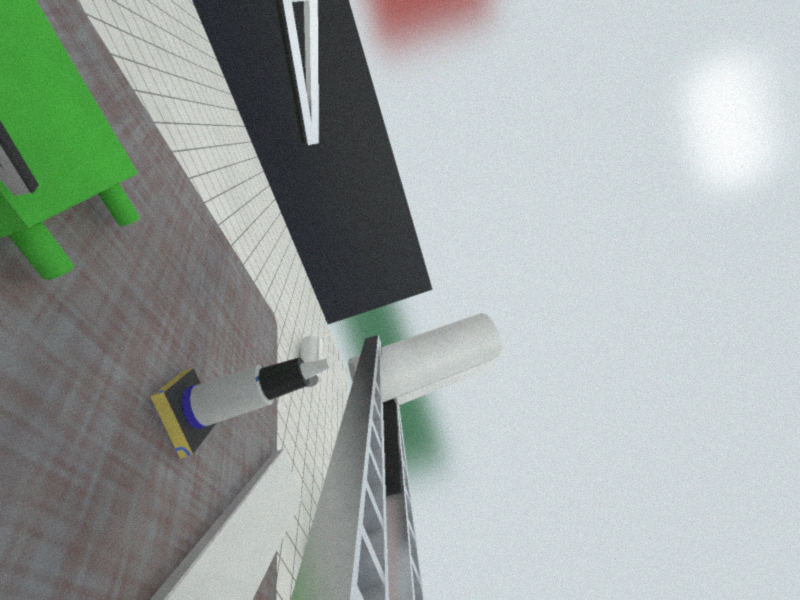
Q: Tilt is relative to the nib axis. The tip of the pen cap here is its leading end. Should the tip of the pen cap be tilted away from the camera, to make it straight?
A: Yes
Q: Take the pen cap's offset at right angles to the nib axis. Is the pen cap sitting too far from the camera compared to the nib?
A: No
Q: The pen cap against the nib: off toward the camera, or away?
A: toward the camera
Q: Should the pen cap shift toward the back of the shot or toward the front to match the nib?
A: Toward the back
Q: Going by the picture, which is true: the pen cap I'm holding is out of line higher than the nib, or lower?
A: lower
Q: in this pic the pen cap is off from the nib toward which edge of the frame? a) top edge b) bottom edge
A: b
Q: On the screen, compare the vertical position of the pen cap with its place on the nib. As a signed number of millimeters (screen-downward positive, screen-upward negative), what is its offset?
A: +9 mm
